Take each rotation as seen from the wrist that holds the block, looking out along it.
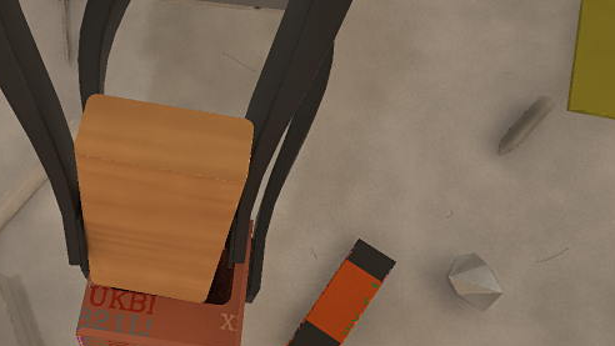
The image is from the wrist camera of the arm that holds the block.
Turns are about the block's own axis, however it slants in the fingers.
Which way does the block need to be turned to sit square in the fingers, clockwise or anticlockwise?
Anticlockwise
